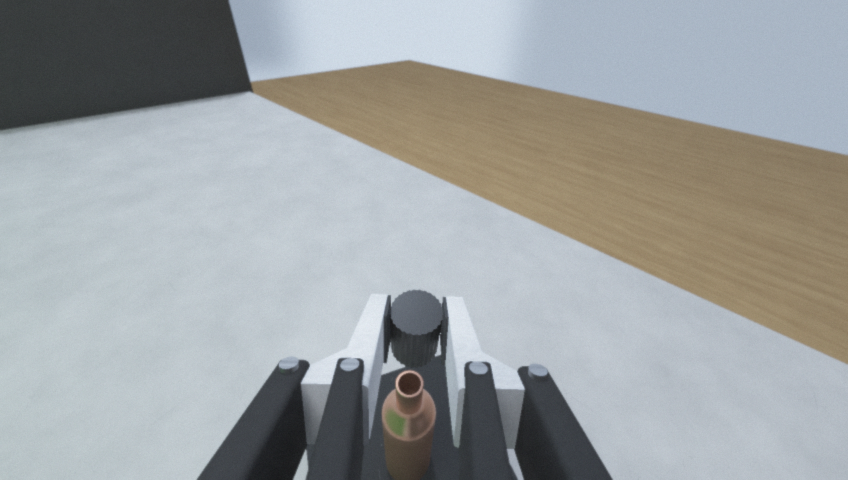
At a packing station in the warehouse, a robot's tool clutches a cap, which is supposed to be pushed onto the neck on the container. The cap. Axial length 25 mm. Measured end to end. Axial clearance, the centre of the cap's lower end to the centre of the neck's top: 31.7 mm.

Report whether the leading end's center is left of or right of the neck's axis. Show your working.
Leading end at [414, 345], neck at [409, 383]
Gap along the axis ≈ 31.7 mm
Pushed straight on, it lands at [412, 383]
Its miss has a component of 3.4 px right
Scale that way ≈ 2.09 px/mm
Offset = 3.4 / 2.09 = 1.6 mm
Final answer: right
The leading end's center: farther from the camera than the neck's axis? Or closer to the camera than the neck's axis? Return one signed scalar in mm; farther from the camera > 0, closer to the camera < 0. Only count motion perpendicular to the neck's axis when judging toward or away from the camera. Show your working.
Leading end at [414, 345], neck at [409, 383]
Gap along the axis ≈ 31.7 mm
Pushed straight on, it lands at [412, 383]
Its miss has a component of 0.2 px closer to the camera
Scale that way ≈ 2.03 px/mm
Offset = 0.2 / 2.03 = 0.1 mm
Final answer: -0.1
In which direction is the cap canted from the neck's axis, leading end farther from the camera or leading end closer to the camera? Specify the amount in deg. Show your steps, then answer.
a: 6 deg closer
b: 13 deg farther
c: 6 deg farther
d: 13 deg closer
If it were straight, the cap would be seen about 34° from end-on
It's seen about 28° from end-on
Its top leans 34 - 28 = 6° closer to the camera, so its leading end points farther from the camera
Final answer: c
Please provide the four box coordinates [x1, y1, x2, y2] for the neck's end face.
[395, 370, 423, 397]
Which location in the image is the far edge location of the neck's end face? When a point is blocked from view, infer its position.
[409, 370]
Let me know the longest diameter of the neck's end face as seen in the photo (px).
28
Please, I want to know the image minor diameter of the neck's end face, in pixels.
27
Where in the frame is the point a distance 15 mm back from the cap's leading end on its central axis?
[415, 325]
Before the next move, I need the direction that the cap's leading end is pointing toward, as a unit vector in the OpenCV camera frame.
[-0.06, 0.73, 0.68]
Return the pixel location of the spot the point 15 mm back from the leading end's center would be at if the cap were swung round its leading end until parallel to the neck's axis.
[414, 322]
